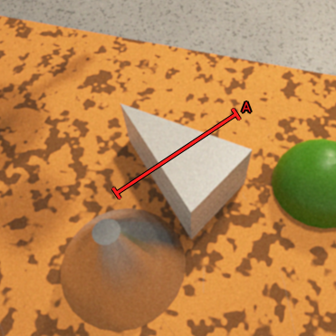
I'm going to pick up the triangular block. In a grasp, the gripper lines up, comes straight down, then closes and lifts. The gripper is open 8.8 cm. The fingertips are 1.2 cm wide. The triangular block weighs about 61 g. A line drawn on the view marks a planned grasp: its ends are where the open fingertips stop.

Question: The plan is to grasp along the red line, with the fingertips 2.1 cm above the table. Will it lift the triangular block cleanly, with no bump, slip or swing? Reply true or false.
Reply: true
